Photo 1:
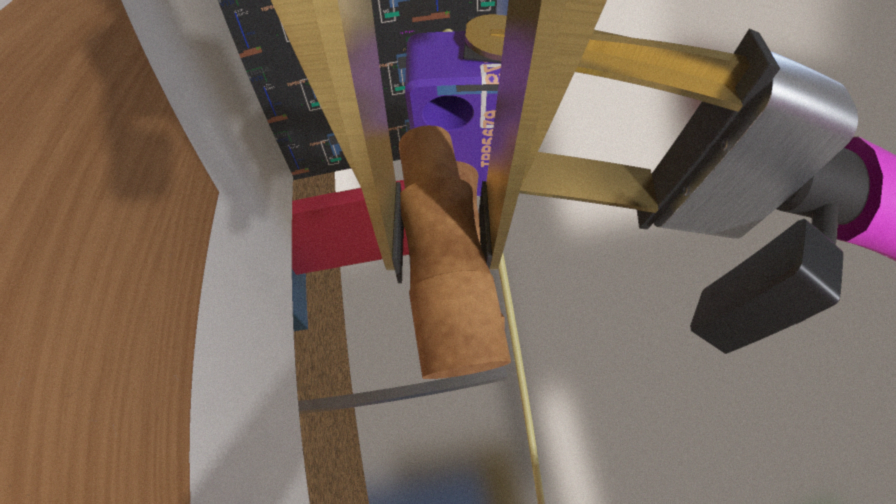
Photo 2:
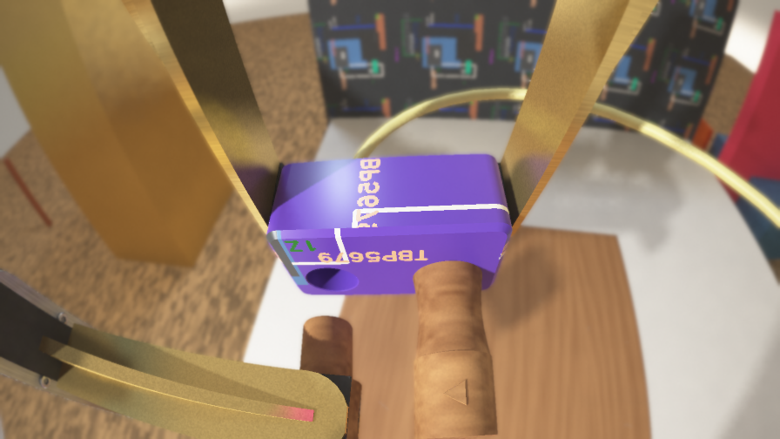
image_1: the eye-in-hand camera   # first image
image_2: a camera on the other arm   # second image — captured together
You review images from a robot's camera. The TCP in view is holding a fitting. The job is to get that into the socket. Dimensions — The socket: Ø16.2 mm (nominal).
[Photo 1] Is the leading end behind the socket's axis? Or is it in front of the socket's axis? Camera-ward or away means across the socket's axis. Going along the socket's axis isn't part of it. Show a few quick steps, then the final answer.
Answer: Photo 1: leading end at (424, 141), socket at (448, 113)
Photo 2: leading end at (327, 326), socket at (332, 280)
Let g be the gap along the axis, d the offset away from photo 1's camera, and s the offset to the right in photo 1
s ≈ -7.5 mm
In photo 1 it looks 7.8 mm out along the axis: 0.72 g + 0.69 d + 0.03 s = 7.8
In photo 2 it looks -0.1 mm across the axis (right is positive): 0.98 d - 0.22 s = -0.1
Solving: g = 12.9 mm, d = -1.8 mm
=> in front

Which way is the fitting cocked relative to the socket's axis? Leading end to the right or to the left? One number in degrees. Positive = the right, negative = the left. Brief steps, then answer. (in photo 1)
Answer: Leading end at (424, 141)
50 mm back along its center line: (454, 301)
If it were straight, that would be at (426, 300)
The difference has a component of 27.9 px to the right
At about 4.02 px/mm, that's 27.9 / 4.02 = 6.9 mm
Its tail end leans asin(6.9 / 50) = 8° that way, so its leading end points to the left
=> -8

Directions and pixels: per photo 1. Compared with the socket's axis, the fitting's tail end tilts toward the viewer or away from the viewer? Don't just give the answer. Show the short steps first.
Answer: If it were straight, the fitting would be seen about 50° from end-on
It's seen about 53° from end-on
Its tail end leans 53 - 50 = 3° away from the viewer, so its leading end points toward the viewer
=> away

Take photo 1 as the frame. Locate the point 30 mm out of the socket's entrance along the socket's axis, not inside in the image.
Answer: (451, 190)

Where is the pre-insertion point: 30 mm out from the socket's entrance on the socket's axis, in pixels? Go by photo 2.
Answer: (324, 374)

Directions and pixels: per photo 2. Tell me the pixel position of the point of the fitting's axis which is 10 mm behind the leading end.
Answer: (326, 355)

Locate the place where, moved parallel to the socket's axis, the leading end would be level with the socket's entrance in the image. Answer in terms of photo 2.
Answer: (331, 290)

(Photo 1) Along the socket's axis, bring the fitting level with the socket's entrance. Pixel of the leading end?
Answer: (424, 110)
